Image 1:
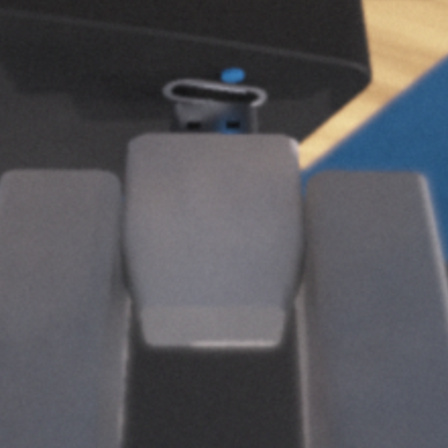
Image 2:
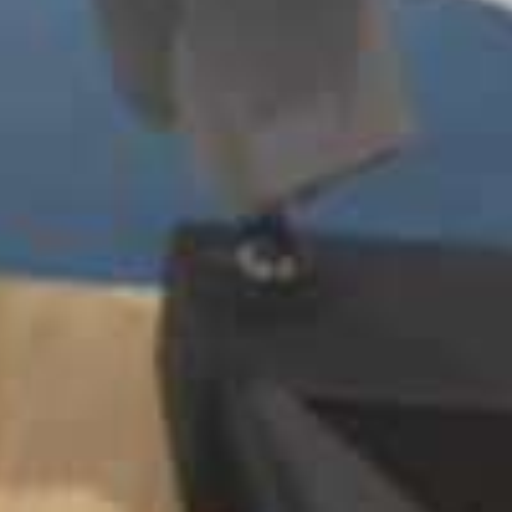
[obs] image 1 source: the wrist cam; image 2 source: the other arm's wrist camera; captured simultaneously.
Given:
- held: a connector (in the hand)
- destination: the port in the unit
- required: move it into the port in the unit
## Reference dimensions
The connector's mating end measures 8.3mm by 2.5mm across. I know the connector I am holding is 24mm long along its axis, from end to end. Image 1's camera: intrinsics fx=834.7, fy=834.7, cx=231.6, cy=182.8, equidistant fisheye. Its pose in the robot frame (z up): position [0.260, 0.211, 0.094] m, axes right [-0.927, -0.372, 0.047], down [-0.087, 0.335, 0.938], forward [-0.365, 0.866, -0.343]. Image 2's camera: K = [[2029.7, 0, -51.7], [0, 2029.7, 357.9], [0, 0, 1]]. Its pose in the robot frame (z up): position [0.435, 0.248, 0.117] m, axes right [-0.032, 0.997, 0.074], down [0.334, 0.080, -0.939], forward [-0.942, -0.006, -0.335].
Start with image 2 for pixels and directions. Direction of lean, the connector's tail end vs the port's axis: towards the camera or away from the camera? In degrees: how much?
Towards, 13 degrees
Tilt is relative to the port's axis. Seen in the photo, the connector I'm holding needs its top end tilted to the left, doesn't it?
No
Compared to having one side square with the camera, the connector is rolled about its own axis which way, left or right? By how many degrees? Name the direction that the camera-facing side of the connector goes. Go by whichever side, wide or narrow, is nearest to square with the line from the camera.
Can't tell exactly from this view: probably between 16 degrees right and 46 degrees right. A closer look or another angle would help.
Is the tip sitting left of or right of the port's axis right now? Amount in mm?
Right, 0.2 mm
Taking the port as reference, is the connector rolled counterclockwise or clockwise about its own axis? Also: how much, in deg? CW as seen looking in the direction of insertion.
Counterclockwise, 20 degrees
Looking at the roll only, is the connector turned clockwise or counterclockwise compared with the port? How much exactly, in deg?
Counterclockwise, 20 degrees
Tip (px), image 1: (213, 110)
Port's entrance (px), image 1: (215, 93)
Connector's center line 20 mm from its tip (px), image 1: (213, 280)
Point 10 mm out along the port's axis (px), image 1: (219, 190)
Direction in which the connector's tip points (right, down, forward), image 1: [-0.01, -0.74, 0.67]
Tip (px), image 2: (269, 247)
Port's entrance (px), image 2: (265, 262)
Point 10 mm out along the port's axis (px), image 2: (278, 169)
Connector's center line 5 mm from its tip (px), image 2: (260, 204)
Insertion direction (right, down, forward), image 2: [-0.07, 0.94, 0.34]
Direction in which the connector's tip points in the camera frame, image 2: [0.27, 0.84, 0.47]
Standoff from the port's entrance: 1.7 mm
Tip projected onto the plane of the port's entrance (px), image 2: (267, 263)
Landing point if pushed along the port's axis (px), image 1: (213, 94)
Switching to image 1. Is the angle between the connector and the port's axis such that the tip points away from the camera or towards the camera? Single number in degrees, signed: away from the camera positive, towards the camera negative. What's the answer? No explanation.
+22
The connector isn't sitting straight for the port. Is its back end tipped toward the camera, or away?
Toward
